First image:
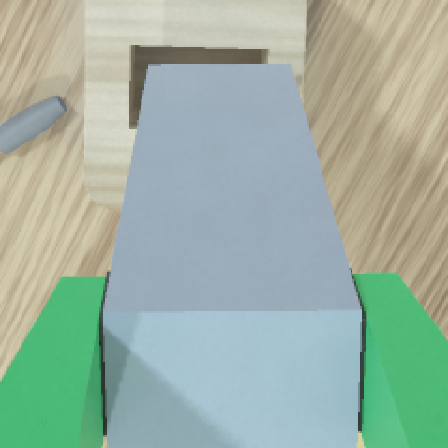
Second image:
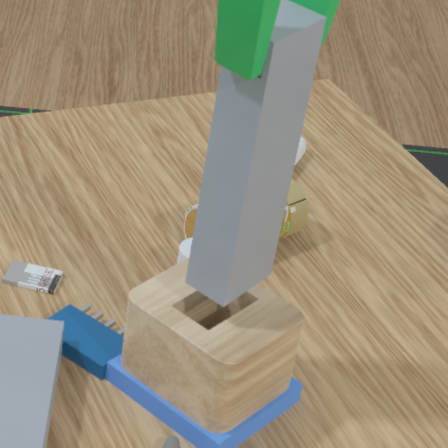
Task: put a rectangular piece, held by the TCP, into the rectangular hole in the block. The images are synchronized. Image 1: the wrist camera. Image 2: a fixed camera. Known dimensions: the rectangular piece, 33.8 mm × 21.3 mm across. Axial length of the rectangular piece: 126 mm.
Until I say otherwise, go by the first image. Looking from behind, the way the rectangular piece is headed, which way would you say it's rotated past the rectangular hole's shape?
Counterclockwise.

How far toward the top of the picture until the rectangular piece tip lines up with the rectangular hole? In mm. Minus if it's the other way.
1

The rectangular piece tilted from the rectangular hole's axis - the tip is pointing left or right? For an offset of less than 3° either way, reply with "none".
none

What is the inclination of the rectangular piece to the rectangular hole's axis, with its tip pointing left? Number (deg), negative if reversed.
-0.8

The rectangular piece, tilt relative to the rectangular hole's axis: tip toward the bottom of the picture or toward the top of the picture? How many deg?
1.7° up
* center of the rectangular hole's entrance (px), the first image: [198, 89]
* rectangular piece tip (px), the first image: [219, 106]
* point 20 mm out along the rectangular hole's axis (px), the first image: [199, 111]
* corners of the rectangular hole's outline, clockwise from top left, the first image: [130, 45], [268, 49], [264, 133], [128, 129]
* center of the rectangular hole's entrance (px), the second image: [215, 302]
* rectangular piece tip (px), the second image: [228, 278]
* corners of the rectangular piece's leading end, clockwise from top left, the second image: [185, 282], [232, 251], [270, 274], [223, 307]
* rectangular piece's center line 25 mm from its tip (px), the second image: [237, 232]
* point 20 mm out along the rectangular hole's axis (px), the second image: [221, 265]
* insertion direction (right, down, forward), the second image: [-0.07, 0.84, 0.53]
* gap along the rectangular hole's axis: 11 mm
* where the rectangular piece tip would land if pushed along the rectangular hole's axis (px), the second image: [224, 299]
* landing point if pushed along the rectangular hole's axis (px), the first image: [218, 94]

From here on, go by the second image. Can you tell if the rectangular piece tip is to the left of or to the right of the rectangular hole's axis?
right
